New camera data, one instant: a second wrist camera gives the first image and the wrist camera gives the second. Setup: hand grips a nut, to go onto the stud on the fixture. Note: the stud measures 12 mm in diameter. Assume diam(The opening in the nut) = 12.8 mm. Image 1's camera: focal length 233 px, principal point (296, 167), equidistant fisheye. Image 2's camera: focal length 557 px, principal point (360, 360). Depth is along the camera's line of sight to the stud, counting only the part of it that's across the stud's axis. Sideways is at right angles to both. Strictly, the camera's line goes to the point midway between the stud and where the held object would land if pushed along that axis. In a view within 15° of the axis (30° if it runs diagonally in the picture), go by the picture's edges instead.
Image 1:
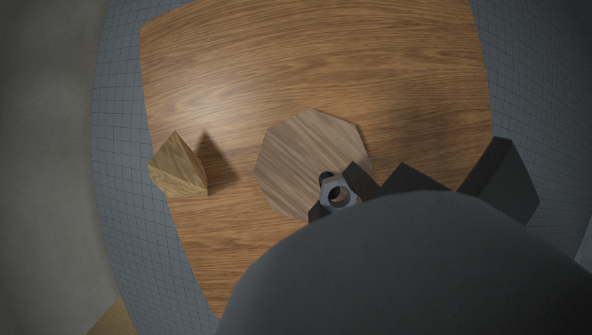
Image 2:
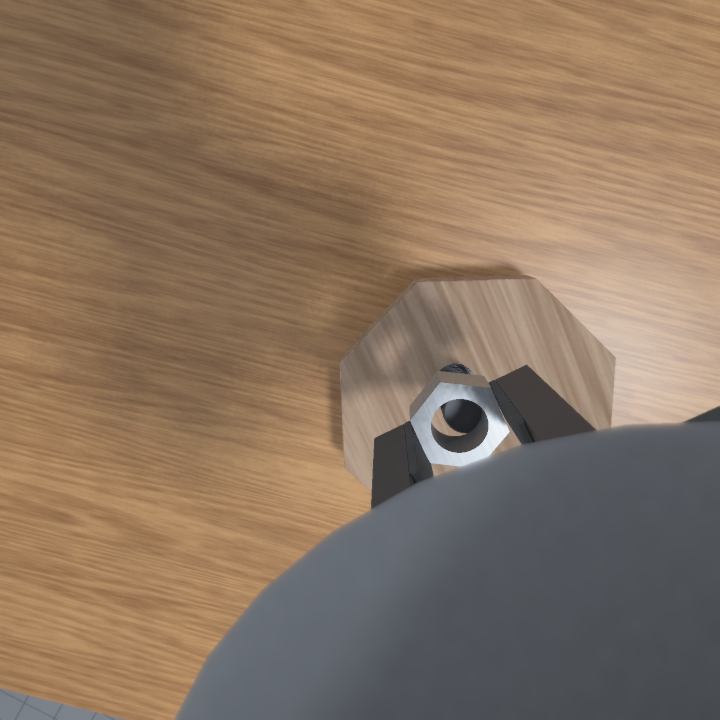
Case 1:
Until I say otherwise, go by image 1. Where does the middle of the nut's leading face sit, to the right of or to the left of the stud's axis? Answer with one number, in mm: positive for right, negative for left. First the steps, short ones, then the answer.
Leading end at (336, 191), stud at (330, 191)
Gap along the axis ≈ 2.3 mm
Pushed straight on, it lands at (336, 190)
Its miss has a component of 5.5 px right
Scale that way ≈ 1.68 px/mm
Offset = 5.5 / 1.68 = 3.3 mm
So: 3.3
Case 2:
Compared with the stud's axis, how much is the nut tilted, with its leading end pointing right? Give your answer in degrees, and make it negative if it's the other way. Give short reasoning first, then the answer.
Leading end at (336, 191)
10 mm back along its center line: (339, 197)
If it were straight, that would be at (339, 197)
The difference has a component of 0.3 px right
At about 1.83 px/mm, that's 0.3 / 1.83 = 0.2 mm
Its back end leans asin(0.2 / 10) = 1° that way, so its leading end points left
So: -1
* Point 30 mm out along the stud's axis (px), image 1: (337, 210)
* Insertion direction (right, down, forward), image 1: [0.04, -0.22, 0.97]
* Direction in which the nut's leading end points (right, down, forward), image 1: [0.02, -0.20, 0.98]
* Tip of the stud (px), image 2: (467, 411)
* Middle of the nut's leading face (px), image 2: (455, 411)
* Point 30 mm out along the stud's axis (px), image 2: (488, 461)
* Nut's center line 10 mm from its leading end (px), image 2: (459, 425)
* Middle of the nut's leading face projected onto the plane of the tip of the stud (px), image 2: (454, 408)
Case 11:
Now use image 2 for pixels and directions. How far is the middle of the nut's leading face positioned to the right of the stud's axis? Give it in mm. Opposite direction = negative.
-2.6
